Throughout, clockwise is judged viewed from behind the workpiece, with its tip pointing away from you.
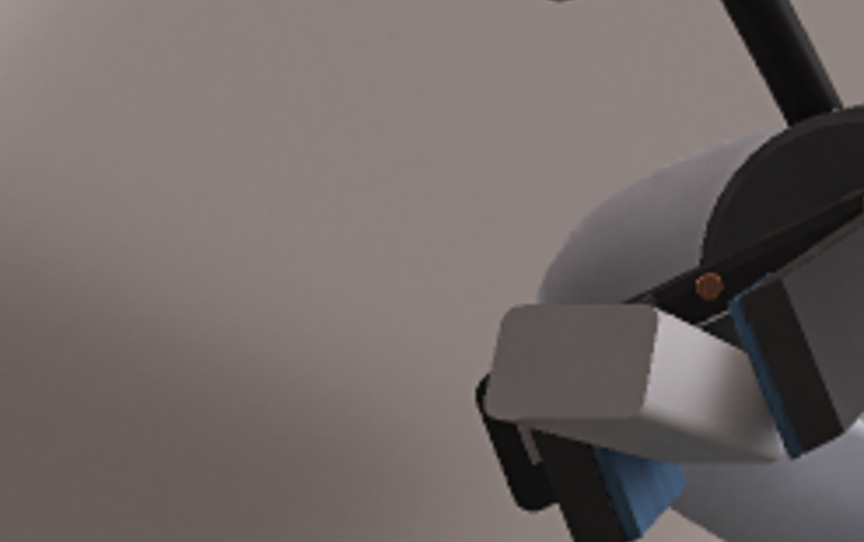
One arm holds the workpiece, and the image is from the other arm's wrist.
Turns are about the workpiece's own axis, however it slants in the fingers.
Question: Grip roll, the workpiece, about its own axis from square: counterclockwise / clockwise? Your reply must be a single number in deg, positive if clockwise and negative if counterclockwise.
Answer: -27

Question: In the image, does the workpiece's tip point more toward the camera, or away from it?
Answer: Toward
